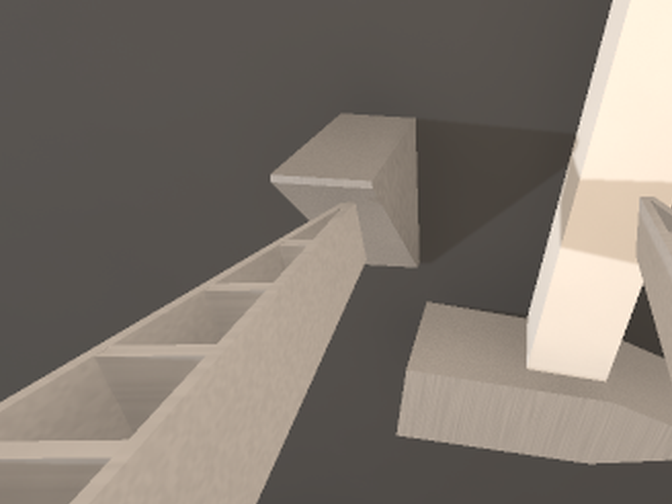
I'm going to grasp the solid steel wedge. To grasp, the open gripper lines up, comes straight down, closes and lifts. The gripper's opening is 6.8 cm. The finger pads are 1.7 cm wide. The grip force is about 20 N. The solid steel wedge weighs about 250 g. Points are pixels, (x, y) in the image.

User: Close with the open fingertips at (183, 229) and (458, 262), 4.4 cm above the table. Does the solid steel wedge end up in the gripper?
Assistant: No
